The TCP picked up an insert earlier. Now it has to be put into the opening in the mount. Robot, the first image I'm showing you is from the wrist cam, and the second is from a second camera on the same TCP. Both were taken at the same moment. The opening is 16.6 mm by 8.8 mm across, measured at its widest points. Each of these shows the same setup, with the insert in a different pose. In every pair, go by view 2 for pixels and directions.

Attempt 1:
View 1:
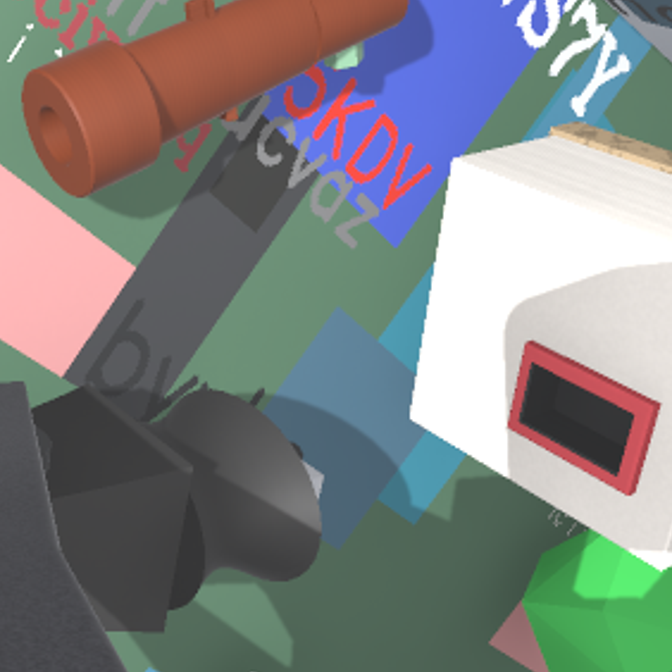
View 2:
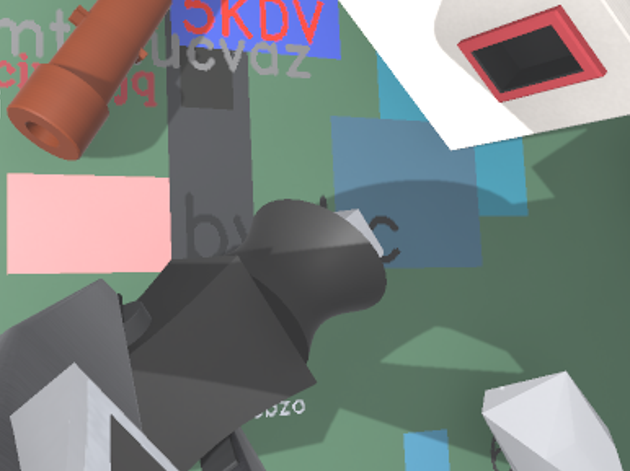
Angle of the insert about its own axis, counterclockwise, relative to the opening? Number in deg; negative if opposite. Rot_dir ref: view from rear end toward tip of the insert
0
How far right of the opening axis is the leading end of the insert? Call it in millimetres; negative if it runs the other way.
-3.4
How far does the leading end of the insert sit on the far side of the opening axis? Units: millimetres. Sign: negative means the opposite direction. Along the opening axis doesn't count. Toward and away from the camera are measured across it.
9.0
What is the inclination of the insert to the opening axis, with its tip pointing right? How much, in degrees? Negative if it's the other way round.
7
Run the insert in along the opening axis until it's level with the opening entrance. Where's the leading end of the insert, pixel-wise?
[483, 76]
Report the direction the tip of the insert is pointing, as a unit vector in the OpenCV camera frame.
[0.77, -0.53, 0.36]

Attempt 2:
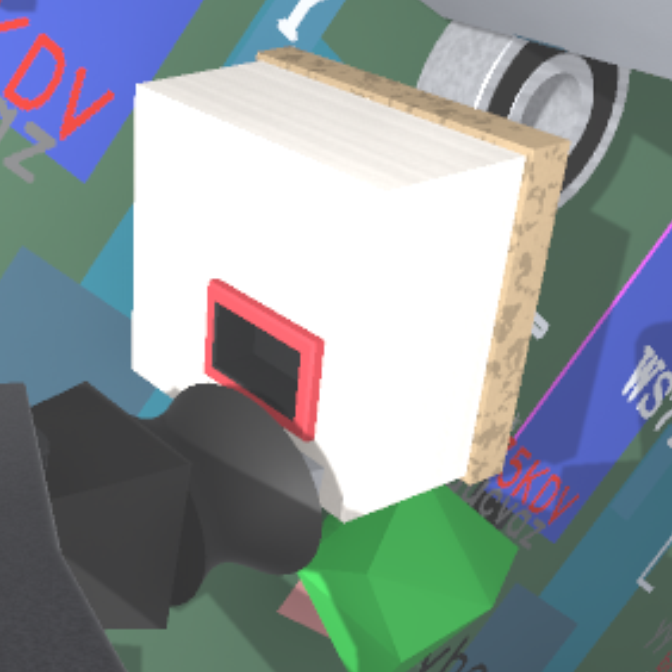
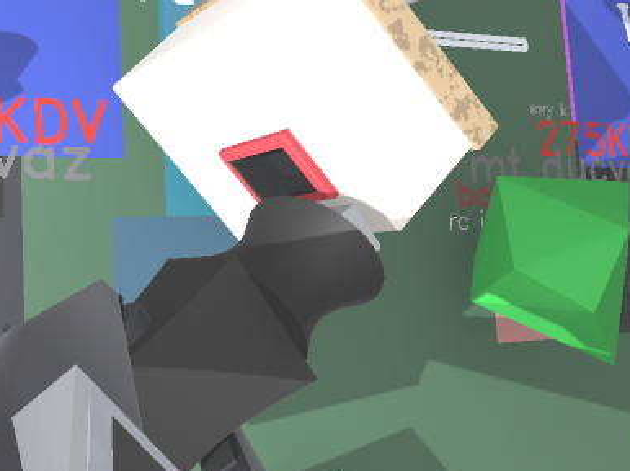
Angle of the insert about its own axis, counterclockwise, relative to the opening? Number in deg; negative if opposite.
0
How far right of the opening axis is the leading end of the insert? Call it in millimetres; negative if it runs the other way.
13.6
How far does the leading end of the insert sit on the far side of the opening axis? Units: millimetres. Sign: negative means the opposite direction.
-2.8
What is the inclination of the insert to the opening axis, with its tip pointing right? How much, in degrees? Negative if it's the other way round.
6
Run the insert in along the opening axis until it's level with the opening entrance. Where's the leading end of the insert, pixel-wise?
[339, 225]
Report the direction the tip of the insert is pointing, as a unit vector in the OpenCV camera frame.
[0.75, -0.55, 0.36]
